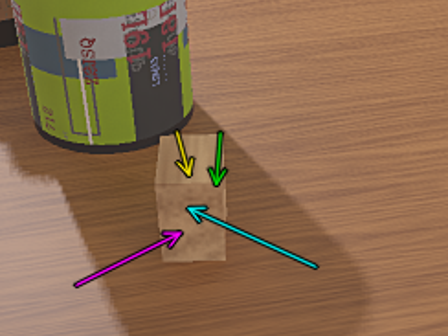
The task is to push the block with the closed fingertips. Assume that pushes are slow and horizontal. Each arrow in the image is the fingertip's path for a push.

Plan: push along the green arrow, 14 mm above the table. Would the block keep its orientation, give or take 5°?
No
